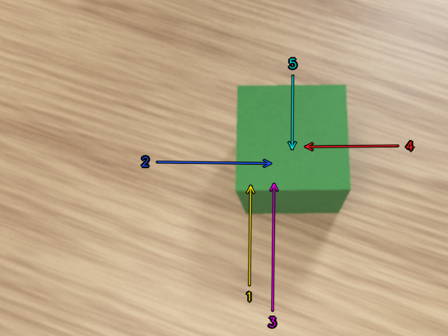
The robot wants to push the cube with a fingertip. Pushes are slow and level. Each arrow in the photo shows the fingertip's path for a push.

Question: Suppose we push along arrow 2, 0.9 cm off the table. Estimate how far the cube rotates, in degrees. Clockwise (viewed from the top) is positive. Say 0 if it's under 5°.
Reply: 0
